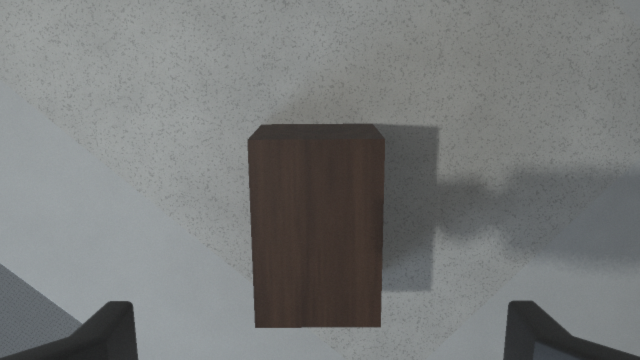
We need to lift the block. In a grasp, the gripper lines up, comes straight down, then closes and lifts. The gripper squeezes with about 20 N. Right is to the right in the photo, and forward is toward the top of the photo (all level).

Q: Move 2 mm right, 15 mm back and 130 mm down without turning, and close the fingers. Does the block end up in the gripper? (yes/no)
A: yes
